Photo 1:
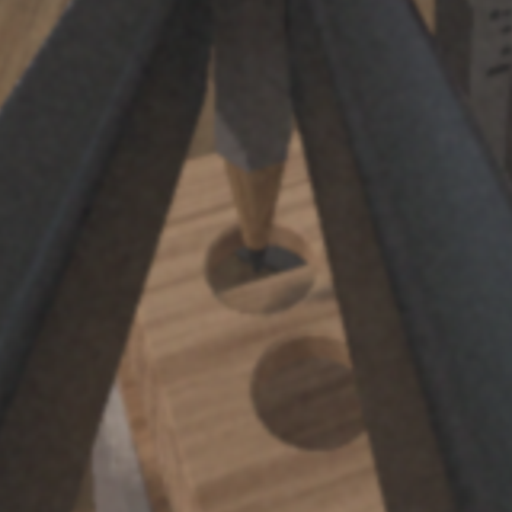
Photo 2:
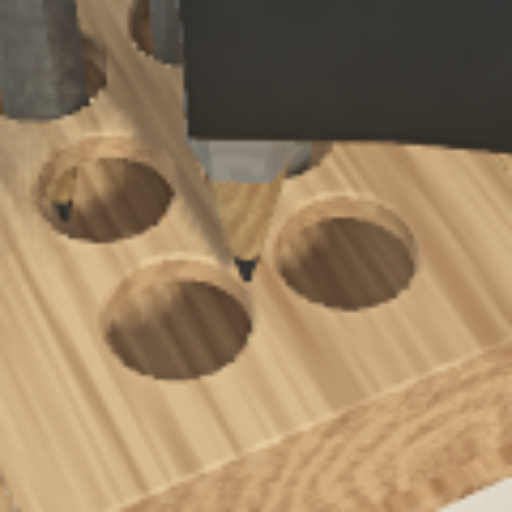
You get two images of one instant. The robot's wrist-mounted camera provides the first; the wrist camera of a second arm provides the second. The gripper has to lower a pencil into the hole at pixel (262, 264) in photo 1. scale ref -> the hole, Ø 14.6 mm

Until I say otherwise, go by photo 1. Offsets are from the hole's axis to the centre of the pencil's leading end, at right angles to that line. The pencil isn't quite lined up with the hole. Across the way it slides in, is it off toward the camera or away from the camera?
toward
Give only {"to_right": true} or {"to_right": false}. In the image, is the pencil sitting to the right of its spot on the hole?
{"to_right": false}
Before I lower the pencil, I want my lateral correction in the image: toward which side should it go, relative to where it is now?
The right.
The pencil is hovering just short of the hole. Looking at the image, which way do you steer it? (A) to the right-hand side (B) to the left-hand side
A
